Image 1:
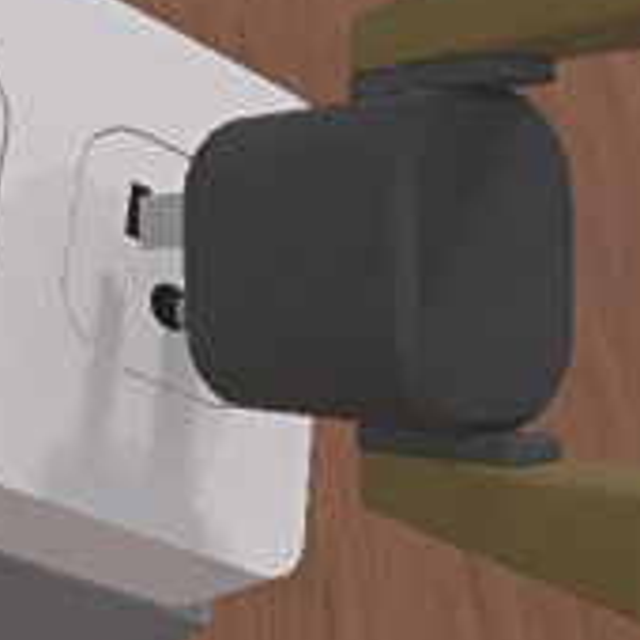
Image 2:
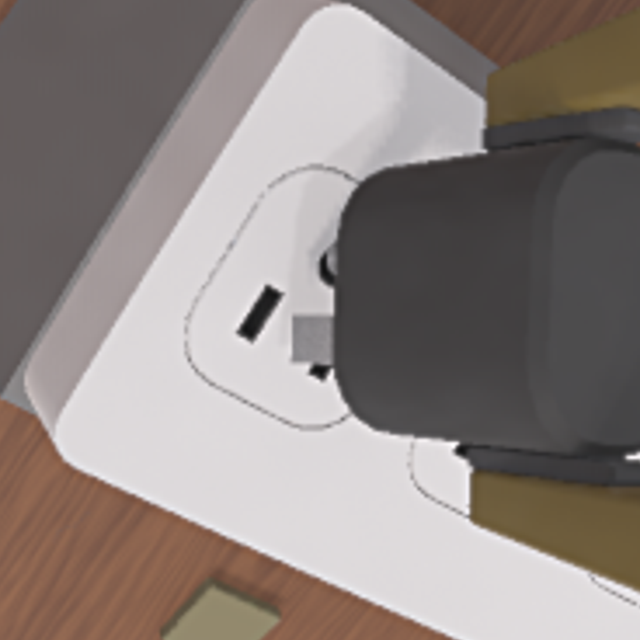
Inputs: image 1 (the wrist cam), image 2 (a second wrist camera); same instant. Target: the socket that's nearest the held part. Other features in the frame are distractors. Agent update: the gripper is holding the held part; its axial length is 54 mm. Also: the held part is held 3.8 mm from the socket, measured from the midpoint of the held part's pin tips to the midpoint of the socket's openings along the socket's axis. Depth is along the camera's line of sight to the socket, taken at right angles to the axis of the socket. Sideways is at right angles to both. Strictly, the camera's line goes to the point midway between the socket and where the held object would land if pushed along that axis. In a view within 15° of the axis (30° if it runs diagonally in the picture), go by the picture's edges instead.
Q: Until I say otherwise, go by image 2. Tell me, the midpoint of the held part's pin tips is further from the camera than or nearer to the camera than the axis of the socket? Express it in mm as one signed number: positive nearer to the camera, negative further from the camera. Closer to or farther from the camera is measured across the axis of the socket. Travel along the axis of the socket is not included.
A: -0.3
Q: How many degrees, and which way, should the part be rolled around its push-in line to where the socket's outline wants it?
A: 22.8° clockwise.
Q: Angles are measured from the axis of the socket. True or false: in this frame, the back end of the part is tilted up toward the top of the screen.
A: True
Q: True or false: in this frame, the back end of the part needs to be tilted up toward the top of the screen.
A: False
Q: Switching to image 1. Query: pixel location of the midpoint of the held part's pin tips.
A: (189, 264)
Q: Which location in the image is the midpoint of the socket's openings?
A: (175, 265)
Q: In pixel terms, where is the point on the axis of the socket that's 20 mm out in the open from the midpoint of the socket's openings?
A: (278, 204)
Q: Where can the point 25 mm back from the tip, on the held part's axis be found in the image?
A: (314, 262)
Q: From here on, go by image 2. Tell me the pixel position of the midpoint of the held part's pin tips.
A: (337, 302)
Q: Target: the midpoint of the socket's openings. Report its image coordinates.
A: (316, 302)
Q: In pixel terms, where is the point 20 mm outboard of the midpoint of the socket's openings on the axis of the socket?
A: (379, 354)
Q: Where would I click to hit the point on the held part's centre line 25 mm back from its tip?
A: (454, 300)
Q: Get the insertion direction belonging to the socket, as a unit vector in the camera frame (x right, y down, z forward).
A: [-0.36, -0.40, 0.85]
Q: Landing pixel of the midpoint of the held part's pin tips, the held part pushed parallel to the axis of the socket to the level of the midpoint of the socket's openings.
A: (326, 293)
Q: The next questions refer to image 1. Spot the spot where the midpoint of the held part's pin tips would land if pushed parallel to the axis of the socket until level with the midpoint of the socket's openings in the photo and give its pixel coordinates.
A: (170, 275)
